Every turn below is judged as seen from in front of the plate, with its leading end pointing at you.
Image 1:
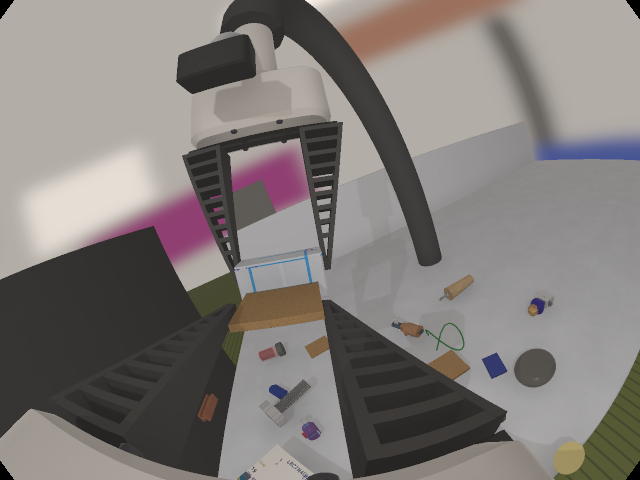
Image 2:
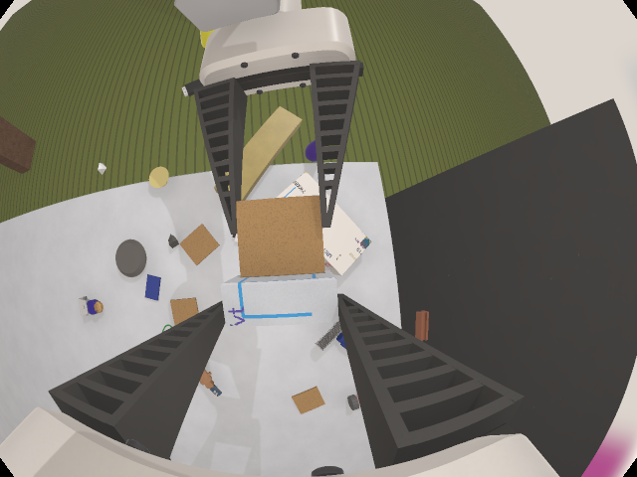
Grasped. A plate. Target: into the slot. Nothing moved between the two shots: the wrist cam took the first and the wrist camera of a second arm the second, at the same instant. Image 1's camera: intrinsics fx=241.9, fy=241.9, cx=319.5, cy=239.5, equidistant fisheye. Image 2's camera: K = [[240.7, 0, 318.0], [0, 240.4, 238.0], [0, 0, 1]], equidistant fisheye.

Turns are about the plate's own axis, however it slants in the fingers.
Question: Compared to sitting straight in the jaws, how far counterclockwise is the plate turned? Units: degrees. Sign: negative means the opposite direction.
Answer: -7
